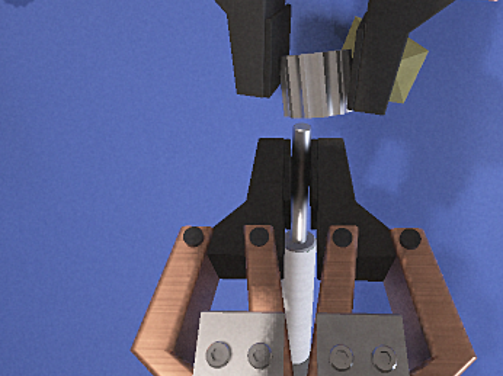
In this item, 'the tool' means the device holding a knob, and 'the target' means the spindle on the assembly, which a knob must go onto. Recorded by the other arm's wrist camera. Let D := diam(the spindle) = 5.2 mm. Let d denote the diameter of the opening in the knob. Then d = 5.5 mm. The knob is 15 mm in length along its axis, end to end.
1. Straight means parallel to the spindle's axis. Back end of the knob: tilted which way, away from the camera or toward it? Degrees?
Away from the camera, 14°
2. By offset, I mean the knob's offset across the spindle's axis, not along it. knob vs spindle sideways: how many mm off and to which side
4.3 mm, right
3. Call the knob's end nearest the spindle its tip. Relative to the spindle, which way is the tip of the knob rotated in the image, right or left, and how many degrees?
Right, 7 degrees
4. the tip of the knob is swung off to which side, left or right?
right
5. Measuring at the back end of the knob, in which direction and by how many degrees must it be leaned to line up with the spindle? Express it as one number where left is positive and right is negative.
-7°
